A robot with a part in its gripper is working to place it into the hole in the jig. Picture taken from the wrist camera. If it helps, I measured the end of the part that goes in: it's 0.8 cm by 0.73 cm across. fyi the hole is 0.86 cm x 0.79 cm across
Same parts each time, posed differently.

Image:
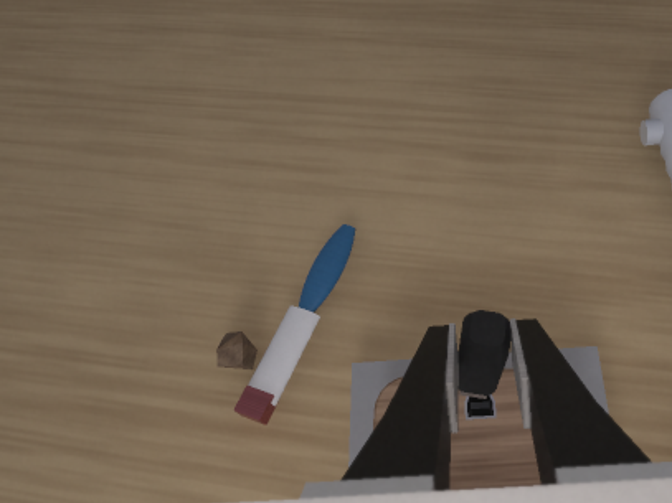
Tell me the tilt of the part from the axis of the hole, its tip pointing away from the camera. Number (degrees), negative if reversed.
2
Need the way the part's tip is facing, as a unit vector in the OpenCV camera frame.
[-0.02, 0.45, 0.89]

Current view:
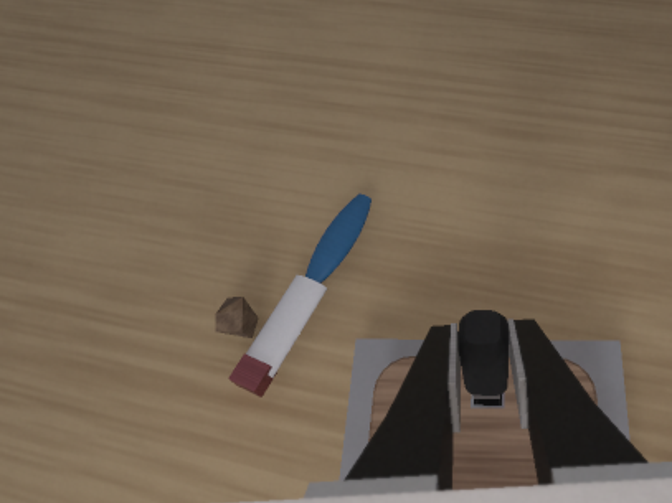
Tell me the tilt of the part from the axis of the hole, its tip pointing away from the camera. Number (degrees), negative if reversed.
0
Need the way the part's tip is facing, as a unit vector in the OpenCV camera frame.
[0.09, 0.47, 0.88]
